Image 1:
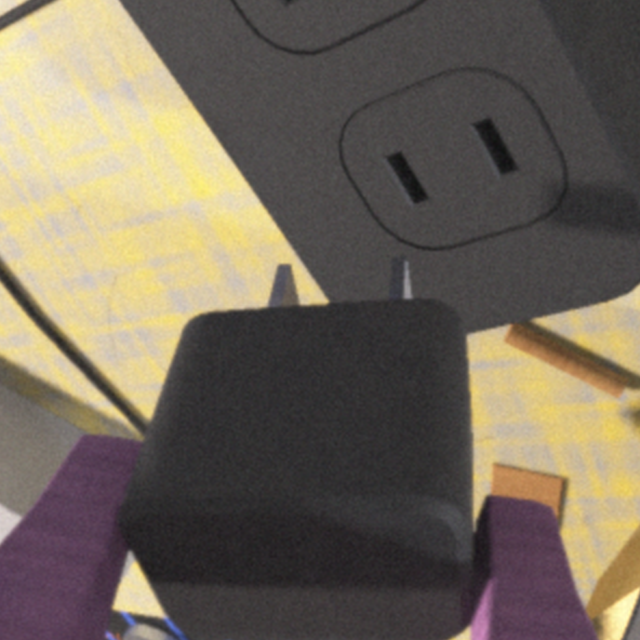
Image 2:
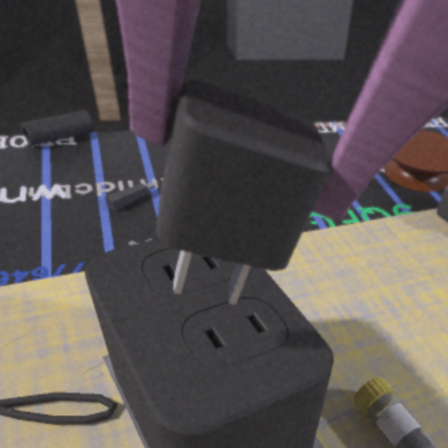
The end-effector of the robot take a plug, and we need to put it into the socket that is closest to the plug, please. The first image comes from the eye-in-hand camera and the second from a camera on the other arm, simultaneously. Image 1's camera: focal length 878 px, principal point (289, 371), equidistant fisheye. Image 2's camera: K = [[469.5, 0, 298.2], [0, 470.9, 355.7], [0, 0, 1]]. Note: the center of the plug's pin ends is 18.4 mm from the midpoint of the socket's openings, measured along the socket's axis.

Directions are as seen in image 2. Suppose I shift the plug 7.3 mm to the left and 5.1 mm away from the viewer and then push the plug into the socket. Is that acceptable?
Not yet. That move goes the wrong way. Tilt the plug's tail end 16° to the left, pivoting on its tip. Turn it 24° anticlockwise, as seen from its tail end. Move the plug 7.3 mm to the right and 5.1 mm away from the viewer. Then slide it straight in.
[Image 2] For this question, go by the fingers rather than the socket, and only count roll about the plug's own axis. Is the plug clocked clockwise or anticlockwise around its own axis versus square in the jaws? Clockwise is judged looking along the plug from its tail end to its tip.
anticlockwise
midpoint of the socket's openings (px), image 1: (449, 165)
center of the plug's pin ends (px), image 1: (345, 281)
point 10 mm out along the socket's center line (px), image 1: (426, 208)
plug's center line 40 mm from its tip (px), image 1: (299, 583)
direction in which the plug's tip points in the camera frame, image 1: [0.14, -0.67, 0.73]
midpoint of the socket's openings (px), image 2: (235, 329)
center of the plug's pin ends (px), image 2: (205, 291)
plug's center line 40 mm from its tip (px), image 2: (258, 122)
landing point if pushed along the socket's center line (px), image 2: (208, 344)
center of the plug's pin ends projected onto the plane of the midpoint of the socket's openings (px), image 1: (396, 195)
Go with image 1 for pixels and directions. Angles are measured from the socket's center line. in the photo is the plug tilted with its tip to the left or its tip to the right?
left
